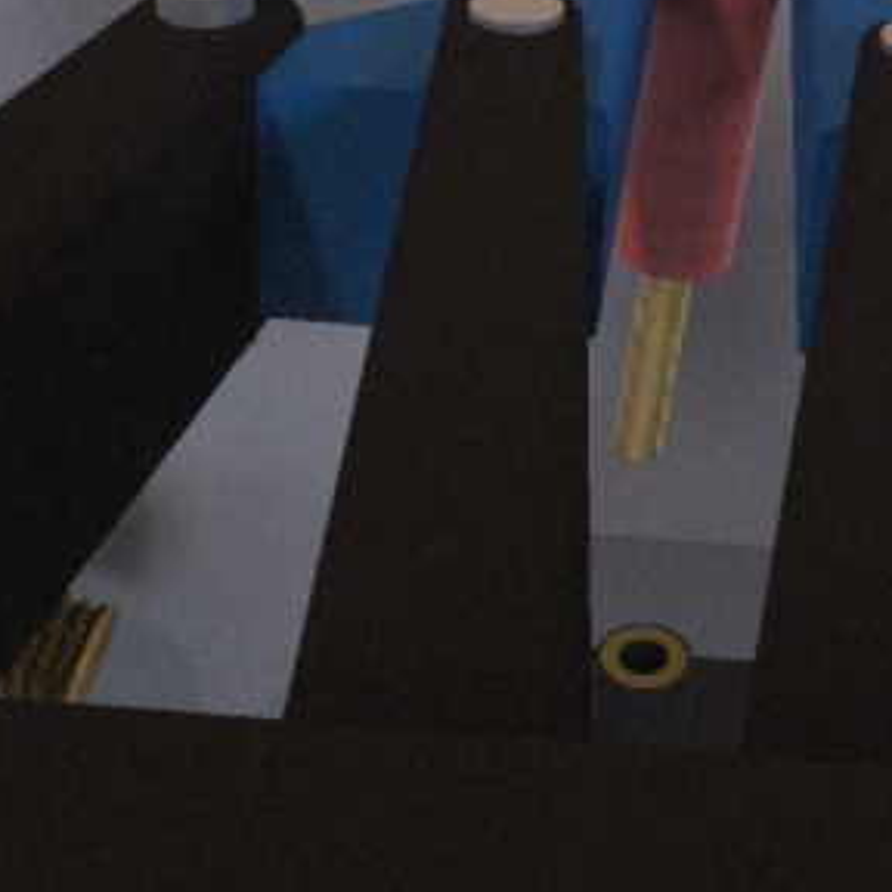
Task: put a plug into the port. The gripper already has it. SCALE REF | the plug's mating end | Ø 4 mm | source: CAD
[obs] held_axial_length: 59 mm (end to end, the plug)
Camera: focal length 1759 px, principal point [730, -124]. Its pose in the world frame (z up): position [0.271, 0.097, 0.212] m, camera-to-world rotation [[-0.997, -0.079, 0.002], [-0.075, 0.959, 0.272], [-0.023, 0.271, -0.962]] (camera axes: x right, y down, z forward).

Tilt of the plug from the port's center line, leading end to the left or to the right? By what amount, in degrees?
5° left
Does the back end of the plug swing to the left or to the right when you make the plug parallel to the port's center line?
left
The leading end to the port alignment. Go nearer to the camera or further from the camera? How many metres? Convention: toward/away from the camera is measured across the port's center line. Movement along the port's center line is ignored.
0.0019 m nearer
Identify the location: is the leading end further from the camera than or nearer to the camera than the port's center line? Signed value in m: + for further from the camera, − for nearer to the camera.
0.0019
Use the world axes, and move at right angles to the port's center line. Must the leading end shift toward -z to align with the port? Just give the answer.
no
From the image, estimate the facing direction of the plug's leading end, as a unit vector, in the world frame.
[0.09, 1.00, 0.01]
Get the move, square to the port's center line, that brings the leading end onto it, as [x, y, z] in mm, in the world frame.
[-1.9, 0.0, 1.9]
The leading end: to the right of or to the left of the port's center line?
left
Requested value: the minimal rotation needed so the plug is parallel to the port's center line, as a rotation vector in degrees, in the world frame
[-1, 0, 5]
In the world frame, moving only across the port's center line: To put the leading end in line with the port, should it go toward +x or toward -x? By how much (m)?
0.0019 m -x
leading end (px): [635, 453]
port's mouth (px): [643, 657]
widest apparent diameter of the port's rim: 52 px
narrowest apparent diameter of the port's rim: 36 px
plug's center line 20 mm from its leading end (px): [675, 228]
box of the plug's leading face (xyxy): [618, 442, 652, 463]
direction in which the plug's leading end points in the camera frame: [-0.17, 0.95, 0.26]
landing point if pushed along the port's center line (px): [622, 639]
